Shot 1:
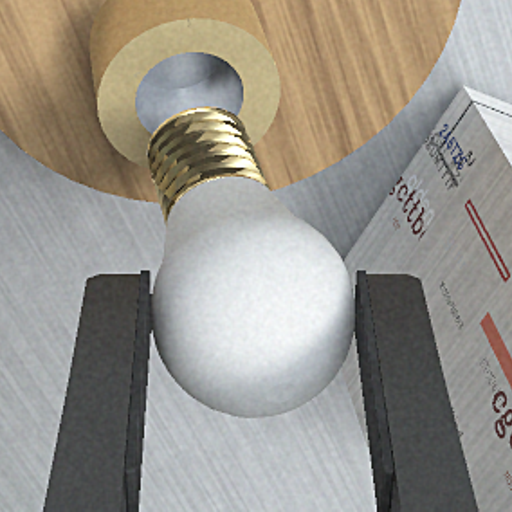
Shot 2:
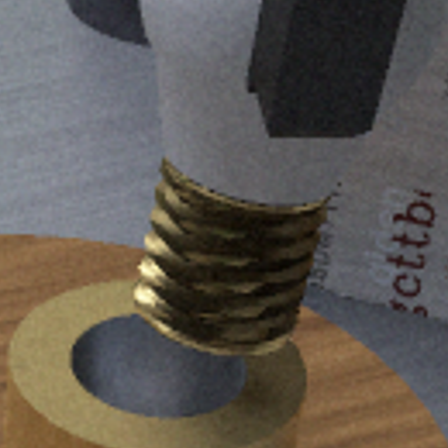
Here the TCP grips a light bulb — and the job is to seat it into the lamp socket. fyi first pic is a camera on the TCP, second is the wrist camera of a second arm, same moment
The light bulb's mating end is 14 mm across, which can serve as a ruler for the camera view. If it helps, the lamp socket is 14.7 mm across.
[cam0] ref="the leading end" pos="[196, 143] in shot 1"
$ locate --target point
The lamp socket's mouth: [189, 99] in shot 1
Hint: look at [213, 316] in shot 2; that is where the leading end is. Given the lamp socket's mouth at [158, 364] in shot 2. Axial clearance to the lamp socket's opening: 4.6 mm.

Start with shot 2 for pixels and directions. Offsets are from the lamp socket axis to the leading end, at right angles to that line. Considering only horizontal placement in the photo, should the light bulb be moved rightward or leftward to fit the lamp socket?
It should be moved leftward.
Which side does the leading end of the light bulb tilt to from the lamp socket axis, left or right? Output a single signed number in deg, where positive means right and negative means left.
-6
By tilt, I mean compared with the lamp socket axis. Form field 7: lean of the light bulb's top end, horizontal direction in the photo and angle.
Right, 6°
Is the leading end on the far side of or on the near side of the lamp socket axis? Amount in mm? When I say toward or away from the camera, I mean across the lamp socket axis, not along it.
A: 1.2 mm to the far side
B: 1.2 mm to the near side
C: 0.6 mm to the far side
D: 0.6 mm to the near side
A
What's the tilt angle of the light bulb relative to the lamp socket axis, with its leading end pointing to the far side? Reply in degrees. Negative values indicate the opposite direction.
-6
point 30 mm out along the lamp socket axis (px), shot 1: [226, 242]
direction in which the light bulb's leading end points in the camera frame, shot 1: [-0.24, -0.59, 0.77]
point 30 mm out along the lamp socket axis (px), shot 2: [196, 39]
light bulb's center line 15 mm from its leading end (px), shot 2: [253, 151]
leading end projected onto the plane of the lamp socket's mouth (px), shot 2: [207, 362]
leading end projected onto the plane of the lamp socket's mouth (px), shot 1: [191, 124]
